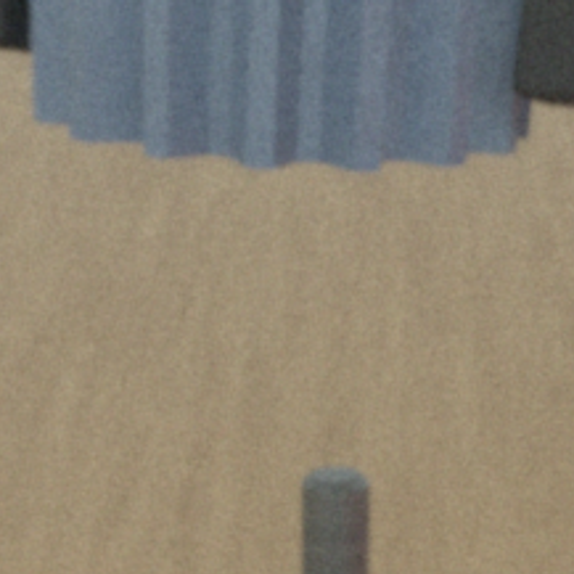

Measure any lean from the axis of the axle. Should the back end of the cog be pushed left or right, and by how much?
Left, 3.2°
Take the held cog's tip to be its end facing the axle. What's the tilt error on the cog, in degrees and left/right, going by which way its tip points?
3.2° left
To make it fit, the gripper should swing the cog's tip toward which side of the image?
Right
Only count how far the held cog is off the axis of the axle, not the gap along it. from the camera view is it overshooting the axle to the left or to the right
to the left
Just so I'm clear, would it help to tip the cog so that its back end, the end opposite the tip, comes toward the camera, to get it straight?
No
